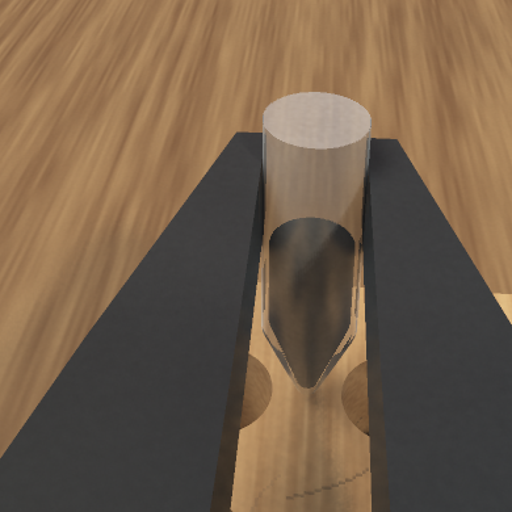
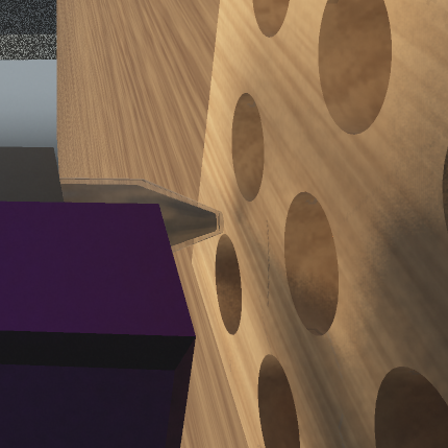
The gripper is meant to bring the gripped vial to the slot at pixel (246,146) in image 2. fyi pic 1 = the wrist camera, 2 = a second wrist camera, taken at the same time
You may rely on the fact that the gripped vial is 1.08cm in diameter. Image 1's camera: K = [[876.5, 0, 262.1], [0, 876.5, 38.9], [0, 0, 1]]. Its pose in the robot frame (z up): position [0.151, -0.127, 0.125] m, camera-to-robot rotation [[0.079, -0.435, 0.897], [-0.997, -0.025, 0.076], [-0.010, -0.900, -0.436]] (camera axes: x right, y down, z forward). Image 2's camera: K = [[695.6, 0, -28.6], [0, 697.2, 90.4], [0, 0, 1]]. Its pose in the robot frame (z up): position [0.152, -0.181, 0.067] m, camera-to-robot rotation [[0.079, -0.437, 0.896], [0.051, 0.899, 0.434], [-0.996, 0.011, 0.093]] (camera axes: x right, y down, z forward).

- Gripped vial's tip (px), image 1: [306, 385]
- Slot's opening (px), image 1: [396, 398]
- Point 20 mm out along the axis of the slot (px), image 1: [407, 265]
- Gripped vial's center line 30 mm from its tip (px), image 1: [314, 172]
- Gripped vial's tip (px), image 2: [220, 222]
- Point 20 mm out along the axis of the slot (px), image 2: [81, 147]
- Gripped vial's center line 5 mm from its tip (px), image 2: [181, 221]
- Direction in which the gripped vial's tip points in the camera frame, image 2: [1.00, 0.00, -0.09]
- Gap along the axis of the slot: 2 mm
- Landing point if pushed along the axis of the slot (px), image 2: [238, 222]
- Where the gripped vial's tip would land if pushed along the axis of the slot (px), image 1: [306, 398]
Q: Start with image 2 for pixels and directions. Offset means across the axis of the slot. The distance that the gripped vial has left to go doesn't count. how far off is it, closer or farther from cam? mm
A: farther, 5 mm
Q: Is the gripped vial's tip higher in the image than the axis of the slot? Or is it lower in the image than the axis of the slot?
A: Lower
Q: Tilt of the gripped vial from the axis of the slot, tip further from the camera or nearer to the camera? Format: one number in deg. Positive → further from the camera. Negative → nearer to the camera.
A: 0.5
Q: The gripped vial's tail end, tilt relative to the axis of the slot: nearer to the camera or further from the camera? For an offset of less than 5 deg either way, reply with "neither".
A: neither
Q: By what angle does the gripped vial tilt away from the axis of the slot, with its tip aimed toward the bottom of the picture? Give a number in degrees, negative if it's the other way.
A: 0.7
